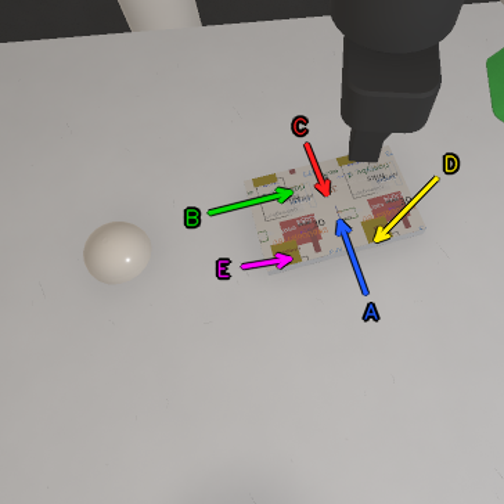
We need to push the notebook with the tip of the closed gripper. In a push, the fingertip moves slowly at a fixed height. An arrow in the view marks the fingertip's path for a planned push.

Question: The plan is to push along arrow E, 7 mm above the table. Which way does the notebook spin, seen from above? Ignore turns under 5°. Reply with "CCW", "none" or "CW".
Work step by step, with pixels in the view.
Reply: The push goes from [243, 266] to [289, 258].
In the view, it goes mostly right.
The center of mass is at [331, 207].
The push's line passes below the center of mass.
Pushing right, below the center of mass, turns it counterclockwise.
Answer: CCW
